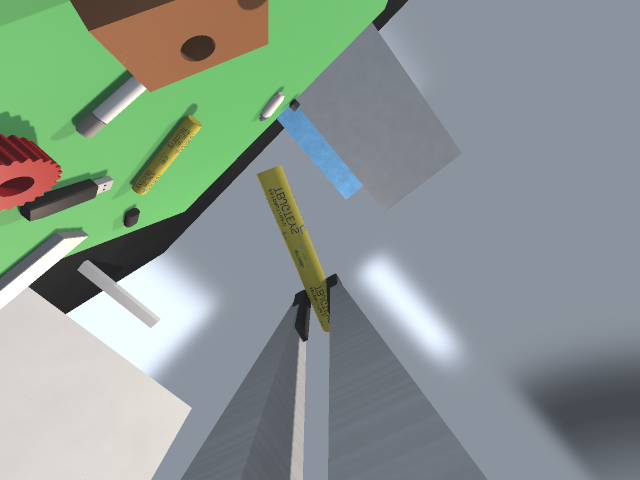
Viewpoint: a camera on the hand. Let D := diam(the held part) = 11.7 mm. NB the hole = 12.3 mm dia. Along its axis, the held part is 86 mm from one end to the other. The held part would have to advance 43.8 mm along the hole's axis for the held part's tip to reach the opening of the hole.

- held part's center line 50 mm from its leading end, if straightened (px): [319, 265]
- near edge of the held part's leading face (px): [268, 169]
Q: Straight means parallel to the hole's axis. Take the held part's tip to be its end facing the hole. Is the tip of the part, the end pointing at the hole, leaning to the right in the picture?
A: Yes
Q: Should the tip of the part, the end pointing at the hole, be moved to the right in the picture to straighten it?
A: No
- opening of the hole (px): [198, 49]
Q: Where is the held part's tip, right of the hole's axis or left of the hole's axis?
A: right
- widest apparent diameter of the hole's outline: 36 px
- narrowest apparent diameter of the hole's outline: 25 px
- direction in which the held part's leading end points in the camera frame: [-0.34, -0.90, -0.27]
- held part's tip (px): [268, 169]
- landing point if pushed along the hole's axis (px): [217, 72]
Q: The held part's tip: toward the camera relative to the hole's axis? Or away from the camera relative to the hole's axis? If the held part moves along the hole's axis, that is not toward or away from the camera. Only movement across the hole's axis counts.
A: away
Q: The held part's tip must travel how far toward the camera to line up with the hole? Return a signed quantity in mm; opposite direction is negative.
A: +17
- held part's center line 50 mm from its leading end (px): [308, 267]
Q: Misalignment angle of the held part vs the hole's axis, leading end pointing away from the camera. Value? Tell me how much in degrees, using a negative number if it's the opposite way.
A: -5.8
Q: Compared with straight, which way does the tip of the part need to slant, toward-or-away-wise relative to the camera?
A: Away from the camera
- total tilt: 8.3°
